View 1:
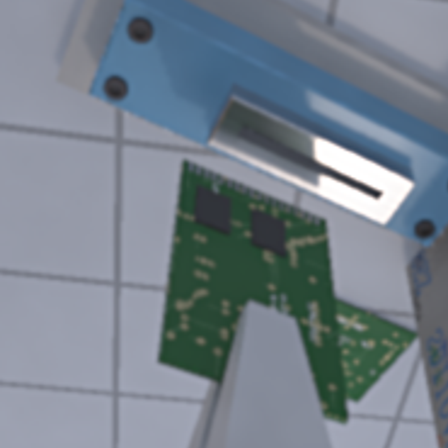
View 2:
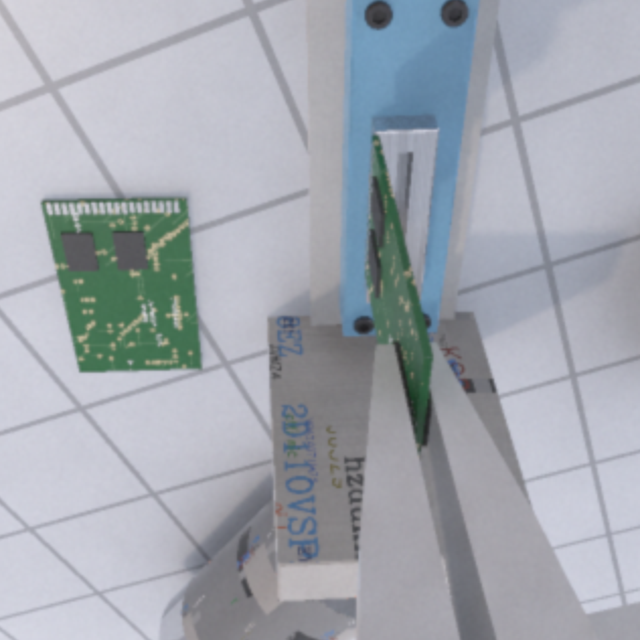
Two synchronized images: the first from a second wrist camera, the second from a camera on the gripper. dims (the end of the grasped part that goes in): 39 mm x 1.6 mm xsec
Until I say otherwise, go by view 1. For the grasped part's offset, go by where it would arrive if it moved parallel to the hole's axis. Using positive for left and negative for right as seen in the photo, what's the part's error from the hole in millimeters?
+14 mm
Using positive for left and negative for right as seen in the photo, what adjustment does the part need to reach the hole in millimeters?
-14 mm
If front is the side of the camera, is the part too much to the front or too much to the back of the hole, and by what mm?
Too much to the back, 2 mm.
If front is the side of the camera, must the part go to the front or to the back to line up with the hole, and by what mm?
To the front, 2 mm.
